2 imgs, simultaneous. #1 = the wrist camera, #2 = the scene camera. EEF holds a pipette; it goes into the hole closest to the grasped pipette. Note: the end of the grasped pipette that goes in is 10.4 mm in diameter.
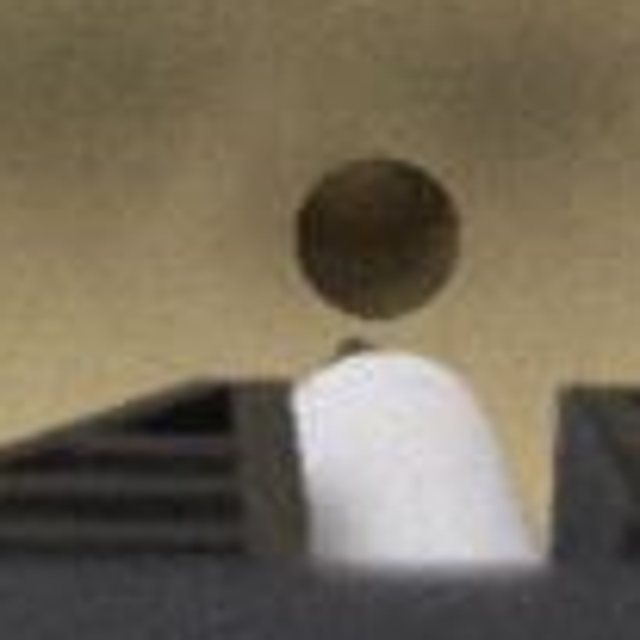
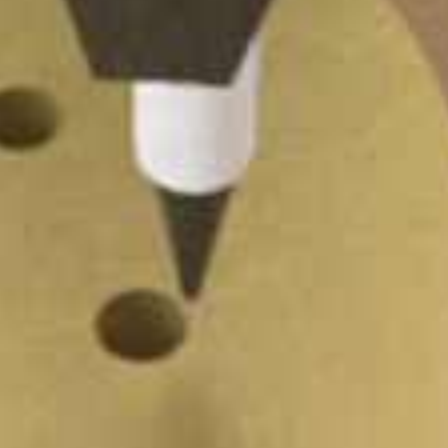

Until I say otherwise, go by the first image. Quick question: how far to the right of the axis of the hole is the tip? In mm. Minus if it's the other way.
-2
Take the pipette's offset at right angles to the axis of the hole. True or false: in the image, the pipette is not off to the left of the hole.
False
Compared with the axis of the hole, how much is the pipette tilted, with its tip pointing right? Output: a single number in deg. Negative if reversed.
0.2
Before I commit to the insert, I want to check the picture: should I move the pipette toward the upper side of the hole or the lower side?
Move it toward the upper side in the picture.
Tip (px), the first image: (354, 353)
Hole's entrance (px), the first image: (377, 239)
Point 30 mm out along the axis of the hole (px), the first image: (420, 337)
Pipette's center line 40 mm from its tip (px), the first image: (406, 544)
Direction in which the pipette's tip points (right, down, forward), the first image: [0.02, -0.27, 0.96]
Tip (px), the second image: (191, 294)
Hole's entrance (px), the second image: (141, 325)
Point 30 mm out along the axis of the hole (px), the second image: (138, 154)
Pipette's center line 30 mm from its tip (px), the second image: (195, 115)
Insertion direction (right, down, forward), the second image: [0.02, 0.62, 0.78]
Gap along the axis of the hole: 9 mm
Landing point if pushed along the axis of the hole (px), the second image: (190, 341)
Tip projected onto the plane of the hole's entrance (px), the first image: (345, 324)
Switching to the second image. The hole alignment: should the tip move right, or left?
Left
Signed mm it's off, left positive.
-6 mm
